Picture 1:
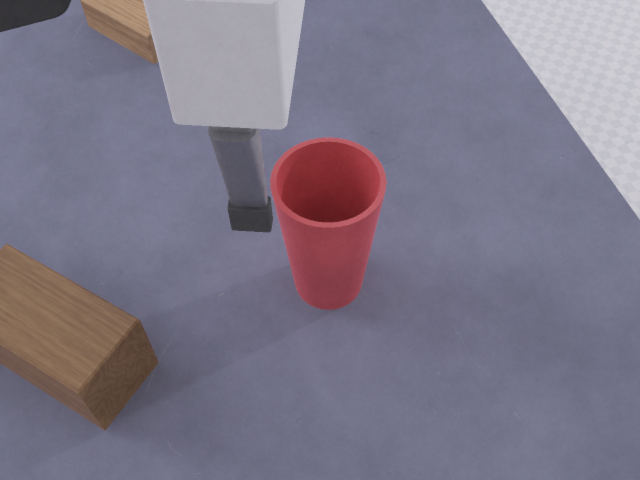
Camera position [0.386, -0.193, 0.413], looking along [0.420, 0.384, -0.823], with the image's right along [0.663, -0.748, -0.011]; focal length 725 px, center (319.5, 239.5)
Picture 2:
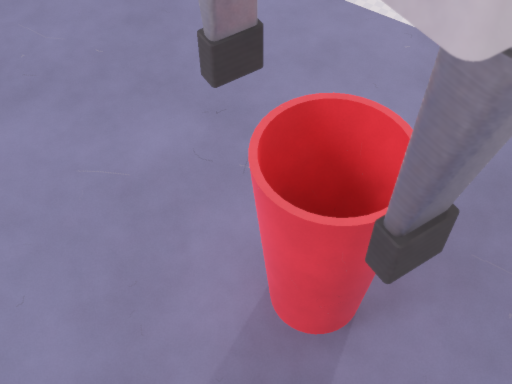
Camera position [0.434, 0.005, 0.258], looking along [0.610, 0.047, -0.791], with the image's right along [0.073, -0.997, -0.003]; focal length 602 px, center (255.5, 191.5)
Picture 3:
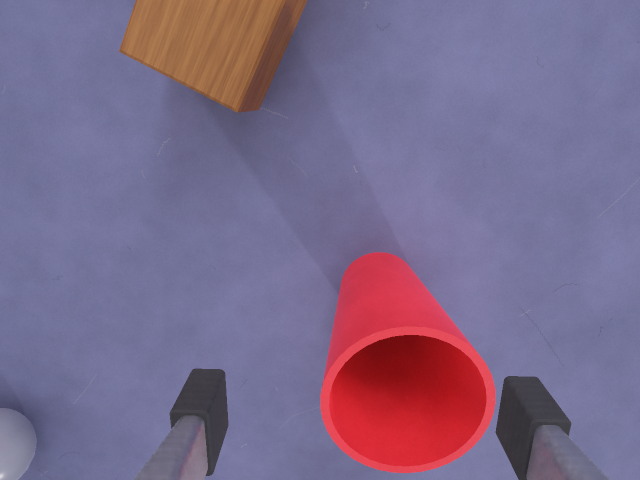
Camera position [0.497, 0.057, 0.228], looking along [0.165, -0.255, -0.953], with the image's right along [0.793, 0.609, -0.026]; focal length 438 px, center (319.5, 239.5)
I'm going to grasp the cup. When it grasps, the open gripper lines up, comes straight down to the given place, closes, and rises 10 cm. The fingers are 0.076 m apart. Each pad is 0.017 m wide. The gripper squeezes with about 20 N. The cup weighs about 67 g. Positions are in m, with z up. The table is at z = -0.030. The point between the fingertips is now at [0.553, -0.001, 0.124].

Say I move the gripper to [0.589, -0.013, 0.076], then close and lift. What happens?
It's held firmly, and lifts cleanly.

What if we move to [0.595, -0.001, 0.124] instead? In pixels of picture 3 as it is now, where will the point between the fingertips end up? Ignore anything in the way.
[471, 475]

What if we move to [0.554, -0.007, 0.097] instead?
[347, 363]

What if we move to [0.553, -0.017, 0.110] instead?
[328, 406]

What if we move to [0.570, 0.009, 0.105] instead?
[418, 371]

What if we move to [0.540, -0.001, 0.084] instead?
[326, 310]

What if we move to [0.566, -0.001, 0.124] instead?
[395, 424]

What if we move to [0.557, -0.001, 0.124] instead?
[373, 409]
